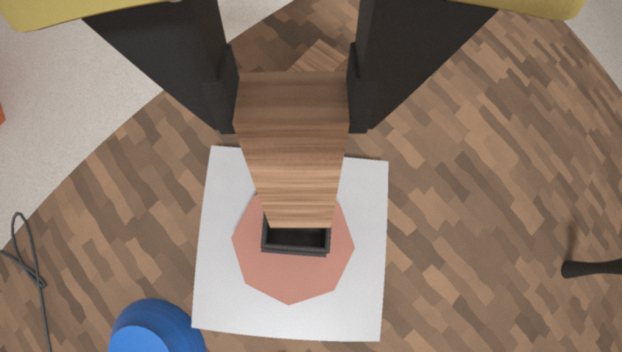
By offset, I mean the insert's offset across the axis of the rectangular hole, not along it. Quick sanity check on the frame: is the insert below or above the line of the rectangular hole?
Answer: Above

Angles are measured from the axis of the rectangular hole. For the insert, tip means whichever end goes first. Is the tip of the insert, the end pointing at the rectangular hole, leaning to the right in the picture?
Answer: Yes

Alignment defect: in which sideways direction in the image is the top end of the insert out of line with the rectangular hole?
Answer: Left

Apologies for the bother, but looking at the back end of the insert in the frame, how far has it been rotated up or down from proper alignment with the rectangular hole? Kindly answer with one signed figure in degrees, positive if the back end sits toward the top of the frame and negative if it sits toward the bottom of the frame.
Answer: +11.6°

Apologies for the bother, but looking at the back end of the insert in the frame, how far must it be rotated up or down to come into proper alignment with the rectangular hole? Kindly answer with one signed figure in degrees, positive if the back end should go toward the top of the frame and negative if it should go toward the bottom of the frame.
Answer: -11.6°

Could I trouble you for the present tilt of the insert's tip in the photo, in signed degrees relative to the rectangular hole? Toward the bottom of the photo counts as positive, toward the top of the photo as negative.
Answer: +11.6°

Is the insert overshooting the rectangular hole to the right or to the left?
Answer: right

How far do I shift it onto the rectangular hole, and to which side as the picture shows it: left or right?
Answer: 1 mm to the left

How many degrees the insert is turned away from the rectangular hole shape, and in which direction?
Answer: 3.7° counterclockwise

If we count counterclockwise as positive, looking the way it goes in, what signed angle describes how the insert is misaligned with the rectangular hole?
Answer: 3.7°

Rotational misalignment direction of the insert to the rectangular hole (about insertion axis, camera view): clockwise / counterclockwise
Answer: counterclockwise
